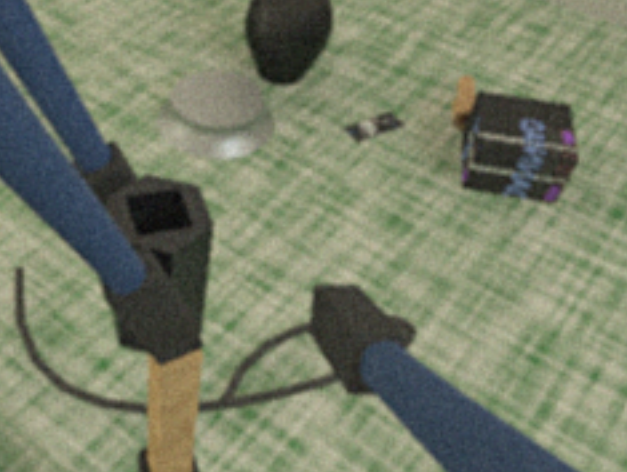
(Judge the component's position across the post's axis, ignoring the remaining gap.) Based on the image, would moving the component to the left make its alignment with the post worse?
Yes

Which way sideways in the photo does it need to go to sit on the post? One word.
right

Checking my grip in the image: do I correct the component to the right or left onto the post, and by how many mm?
Right, 4.3 mm

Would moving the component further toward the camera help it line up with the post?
No
